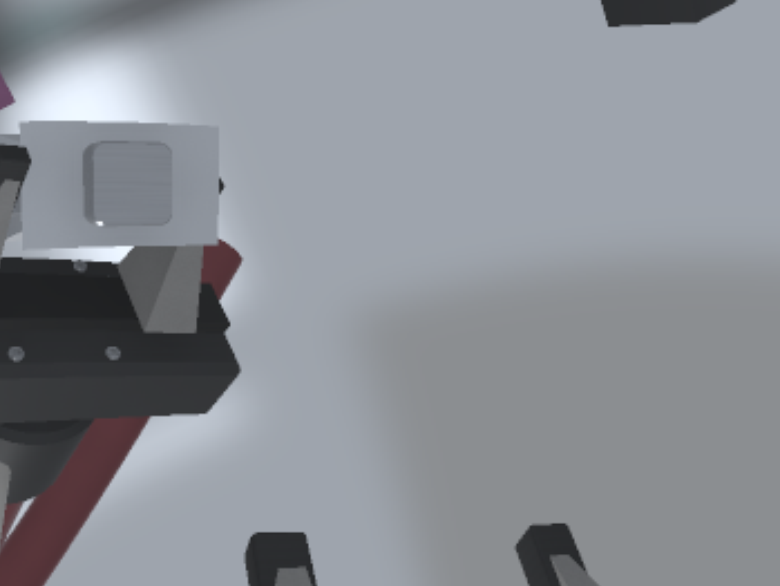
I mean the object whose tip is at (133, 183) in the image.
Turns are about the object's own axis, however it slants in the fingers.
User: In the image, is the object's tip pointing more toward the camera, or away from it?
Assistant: Toward

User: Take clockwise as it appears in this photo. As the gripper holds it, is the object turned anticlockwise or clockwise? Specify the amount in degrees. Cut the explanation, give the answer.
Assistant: 6 degrees anticlockwise

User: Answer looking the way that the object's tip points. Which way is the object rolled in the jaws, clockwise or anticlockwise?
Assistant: Clockwise

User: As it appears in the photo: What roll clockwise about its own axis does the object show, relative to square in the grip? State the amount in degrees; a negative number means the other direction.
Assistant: -6
